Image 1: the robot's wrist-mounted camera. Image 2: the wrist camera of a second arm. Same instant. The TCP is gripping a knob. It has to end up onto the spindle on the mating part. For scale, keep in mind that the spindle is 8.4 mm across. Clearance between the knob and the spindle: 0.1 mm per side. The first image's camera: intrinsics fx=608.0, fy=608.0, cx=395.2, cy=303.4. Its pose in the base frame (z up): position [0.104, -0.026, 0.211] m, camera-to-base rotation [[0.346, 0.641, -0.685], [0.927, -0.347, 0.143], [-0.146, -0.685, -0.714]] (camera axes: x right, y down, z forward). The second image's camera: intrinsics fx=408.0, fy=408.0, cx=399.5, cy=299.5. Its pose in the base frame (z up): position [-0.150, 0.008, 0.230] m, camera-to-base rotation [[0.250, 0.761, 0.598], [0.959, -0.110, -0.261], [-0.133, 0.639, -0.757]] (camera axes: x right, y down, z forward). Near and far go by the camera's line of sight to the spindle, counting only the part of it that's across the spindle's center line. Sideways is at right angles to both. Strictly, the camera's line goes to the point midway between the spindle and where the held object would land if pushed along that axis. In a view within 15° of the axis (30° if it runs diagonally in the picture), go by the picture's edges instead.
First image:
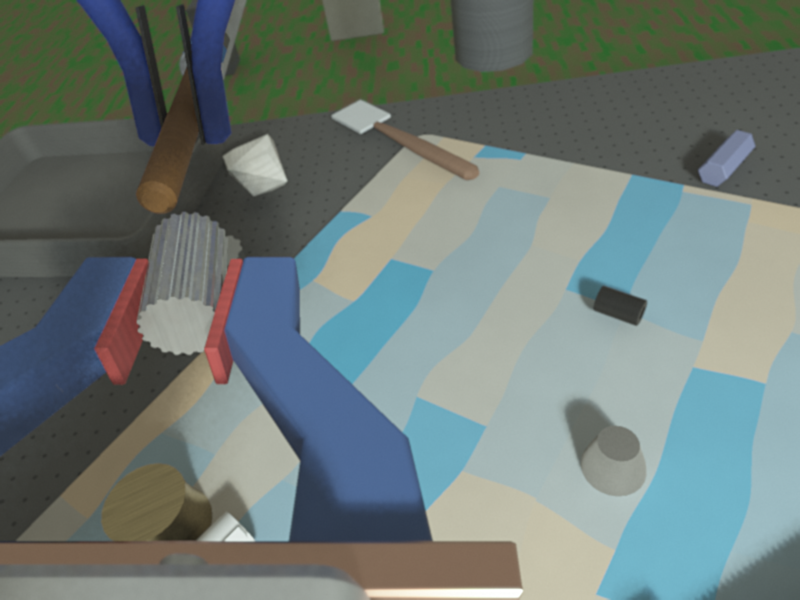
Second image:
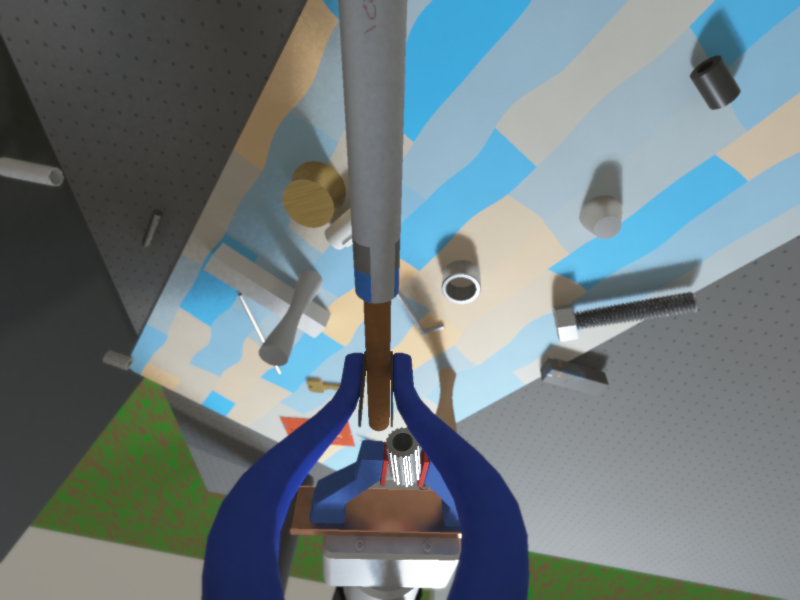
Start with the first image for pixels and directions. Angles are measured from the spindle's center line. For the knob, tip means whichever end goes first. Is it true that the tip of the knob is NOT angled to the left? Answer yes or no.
no
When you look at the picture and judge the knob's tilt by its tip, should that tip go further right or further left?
The tip should go further right.
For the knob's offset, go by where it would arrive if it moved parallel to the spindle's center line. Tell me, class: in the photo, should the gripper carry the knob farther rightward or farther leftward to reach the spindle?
It should carry it farther leftward.
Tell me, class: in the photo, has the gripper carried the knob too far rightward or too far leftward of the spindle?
It has carried it too far rightward.
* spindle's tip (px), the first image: [155, 201]
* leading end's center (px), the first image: [191, 241]
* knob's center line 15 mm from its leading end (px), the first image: [185, 292]
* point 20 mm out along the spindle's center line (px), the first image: [133, 262]
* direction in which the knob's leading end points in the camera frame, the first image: [-0.16, -0.69, 0.70]
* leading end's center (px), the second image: [402, 441]
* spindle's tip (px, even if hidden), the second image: [379, 424]
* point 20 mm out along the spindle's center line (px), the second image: [379, 451]
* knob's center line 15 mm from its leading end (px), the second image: [404, 460]
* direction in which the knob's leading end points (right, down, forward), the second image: [-0.07, -0.77, -0.63]
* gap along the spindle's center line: 13.7 mm
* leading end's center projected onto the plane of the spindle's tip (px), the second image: [403, 422]
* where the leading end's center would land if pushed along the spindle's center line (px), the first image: [201, 201]
